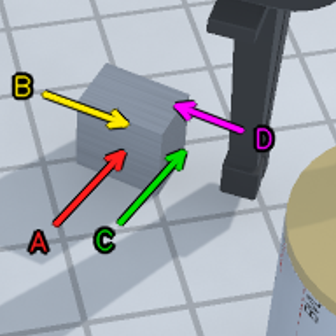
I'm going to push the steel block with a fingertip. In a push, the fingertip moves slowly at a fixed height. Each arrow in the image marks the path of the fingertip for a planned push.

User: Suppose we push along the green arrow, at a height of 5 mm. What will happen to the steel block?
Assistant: It slides, and turns counterclockwise by about 65° (seen from above).
